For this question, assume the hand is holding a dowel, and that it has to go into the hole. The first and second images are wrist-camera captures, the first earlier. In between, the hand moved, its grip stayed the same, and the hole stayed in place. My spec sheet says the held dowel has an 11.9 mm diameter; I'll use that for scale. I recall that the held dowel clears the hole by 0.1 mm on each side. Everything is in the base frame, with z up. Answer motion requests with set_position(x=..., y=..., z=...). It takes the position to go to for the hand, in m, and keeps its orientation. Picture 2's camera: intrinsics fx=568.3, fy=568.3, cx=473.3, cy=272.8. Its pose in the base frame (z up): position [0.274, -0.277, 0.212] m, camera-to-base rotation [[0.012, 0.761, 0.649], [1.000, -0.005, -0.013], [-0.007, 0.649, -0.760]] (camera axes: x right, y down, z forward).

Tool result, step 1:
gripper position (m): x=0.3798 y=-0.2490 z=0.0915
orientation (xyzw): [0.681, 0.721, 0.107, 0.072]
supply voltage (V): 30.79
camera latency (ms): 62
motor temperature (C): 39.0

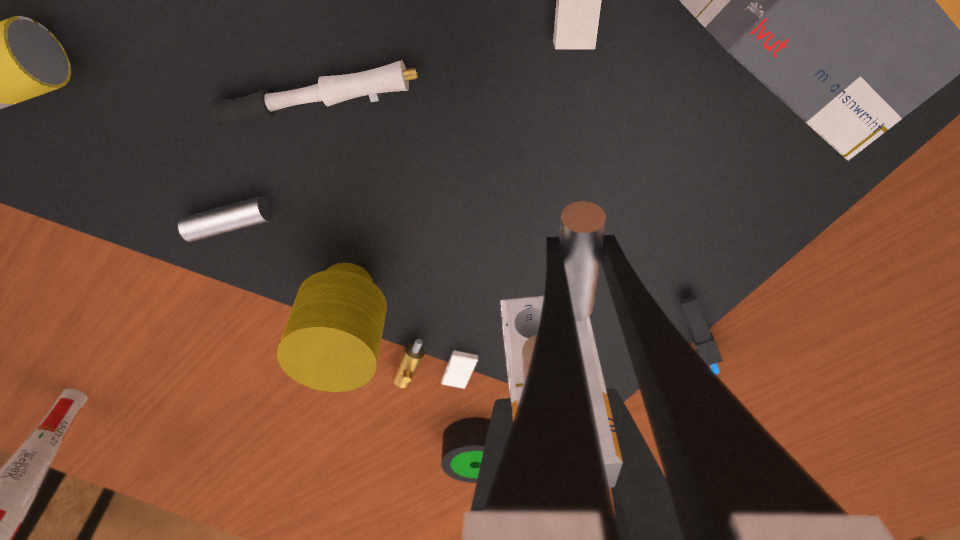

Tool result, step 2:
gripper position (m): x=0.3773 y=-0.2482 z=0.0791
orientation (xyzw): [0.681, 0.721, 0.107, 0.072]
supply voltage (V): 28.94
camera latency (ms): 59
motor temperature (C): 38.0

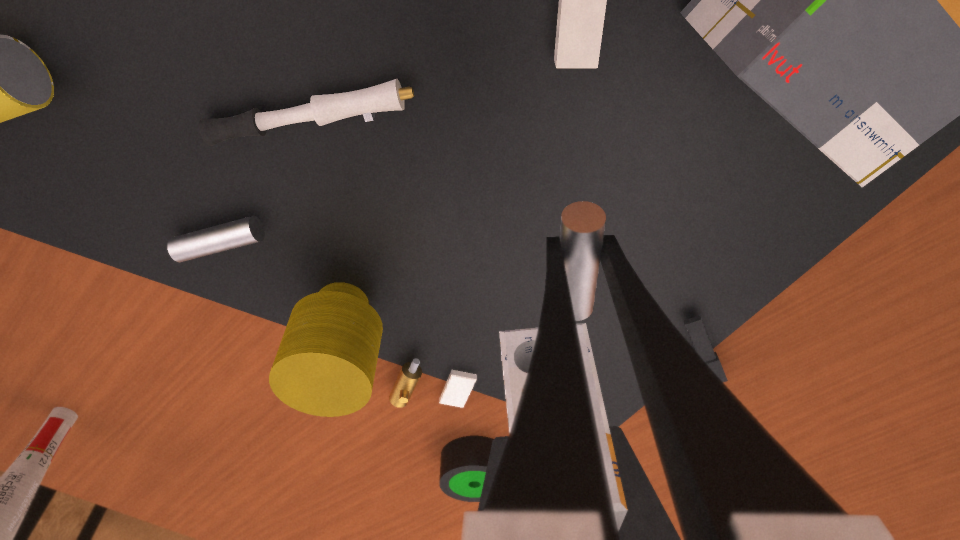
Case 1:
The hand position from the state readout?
x=0.3773 y=-0.2482 z=0.0791
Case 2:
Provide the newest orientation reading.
[0.681, 0.721, 0.107, 0.072]
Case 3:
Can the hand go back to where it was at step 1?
set_position(x=0.3798, y=-0.2490, z=0.0915)
